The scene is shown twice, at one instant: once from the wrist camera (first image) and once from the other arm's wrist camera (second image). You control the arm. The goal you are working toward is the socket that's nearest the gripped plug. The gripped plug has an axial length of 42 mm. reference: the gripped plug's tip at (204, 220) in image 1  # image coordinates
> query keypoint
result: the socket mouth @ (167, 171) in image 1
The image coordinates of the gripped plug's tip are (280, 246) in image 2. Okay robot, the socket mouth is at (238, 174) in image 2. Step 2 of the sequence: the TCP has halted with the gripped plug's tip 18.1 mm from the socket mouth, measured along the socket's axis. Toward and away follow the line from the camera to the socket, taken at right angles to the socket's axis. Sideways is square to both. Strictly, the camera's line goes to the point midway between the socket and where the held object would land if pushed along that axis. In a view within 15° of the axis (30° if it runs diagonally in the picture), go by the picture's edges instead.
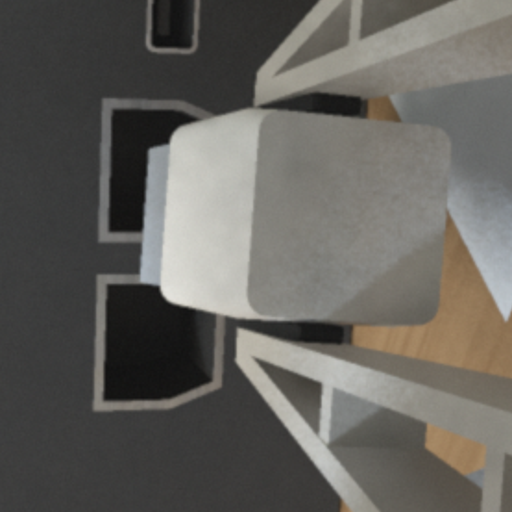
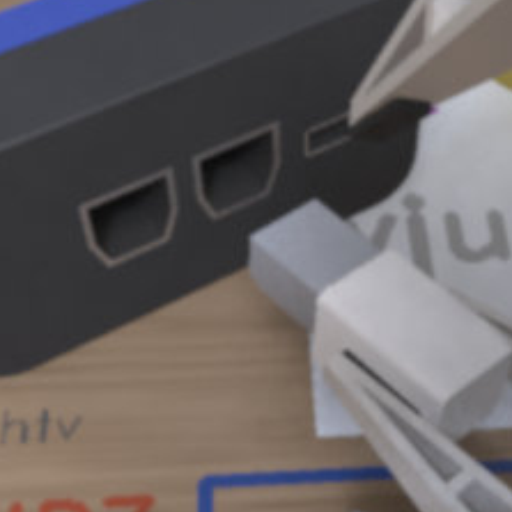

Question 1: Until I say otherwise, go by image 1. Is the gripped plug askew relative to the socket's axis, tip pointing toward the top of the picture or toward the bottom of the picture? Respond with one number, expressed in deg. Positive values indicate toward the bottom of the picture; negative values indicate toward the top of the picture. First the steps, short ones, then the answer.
Tip at (204, 220)
30 mm back along its center line: (297, 220)
If it were straight, that would be at (294, 275)
The difference has a component of 49.9 px toward the top of the picture
At about 11.88 px/mm, that's 49.9 / 11.88 = 4.2 mm
Its back end leans asin(4.2 / 30) = 8° that way, so its tip points toward the bottom of the picture
Final answer: 8
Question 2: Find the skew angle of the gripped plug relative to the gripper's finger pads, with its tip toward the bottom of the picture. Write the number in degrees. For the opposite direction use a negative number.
0
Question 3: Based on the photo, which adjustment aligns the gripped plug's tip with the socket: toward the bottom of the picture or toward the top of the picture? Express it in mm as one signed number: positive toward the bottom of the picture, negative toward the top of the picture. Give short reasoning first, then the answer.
Tip at (204, 220), socket at (167, 171)
Gap along the axis ≈ 18.1 mm
Pushed straight in, it lands at (165, 195)
Its miss has a component of 21.7 px toward the bottom of the picture
Scale that way ≈ 8.59 px/mm
Offset = 21.7 / 8.59 = 2.5 mm
Final answer: -2.5
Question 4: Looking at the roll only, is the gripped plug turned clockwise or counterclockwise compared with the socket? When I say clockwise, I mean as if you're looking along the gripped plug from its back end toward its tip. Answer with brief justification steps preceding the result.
Across its tip, its midline runs from (199, 285) to (209, 154)
Matched to the socket, that would run from (204, 285) to (204, 154)
So it's rolled about 4° clockwise
Final answer: clockwise
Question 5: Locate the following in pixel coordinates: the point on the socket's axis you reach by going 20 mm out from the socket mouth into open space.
(211, 196)
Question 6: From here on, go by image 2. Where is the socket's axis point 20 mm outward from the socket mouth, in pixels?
(301, 246)
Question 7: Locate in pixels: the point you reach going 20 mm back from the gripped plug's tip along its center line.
(365, 317)
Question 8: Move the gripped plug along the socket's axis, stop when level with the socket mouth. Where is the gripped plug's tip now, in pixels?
(224, 180)
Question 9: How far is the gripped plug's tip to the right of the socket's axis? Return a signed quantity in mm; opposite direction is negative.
-2.5
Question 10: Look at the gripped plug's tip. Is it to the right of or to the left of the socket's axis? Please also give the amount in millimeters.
left, 2.5 mm
